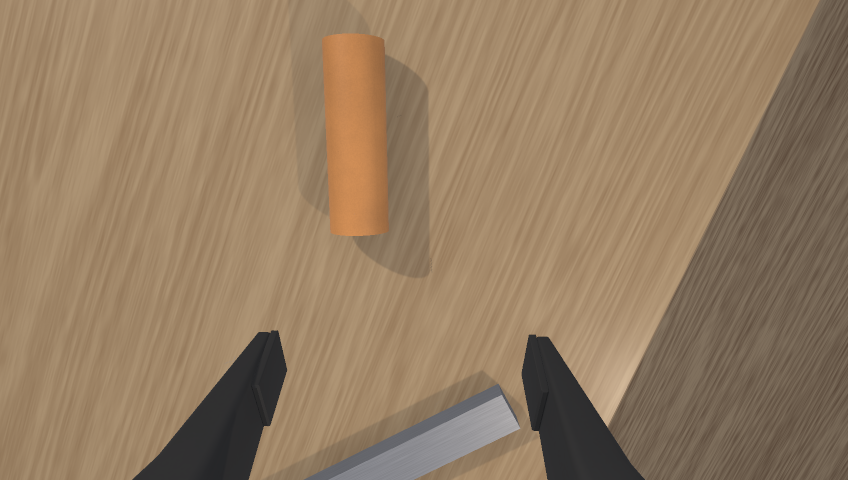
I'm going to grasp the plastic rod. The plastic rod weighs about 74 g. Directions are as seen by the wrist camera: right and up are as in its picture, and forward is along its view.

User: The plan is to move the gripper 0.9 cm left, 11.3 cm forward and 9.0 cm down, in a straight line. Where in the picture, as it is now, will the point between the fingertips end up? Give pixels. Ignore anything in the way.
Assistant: (395, 474)

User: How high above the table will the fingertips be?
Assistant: 5.6 cm

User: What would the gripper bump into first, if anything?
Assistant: Nothing
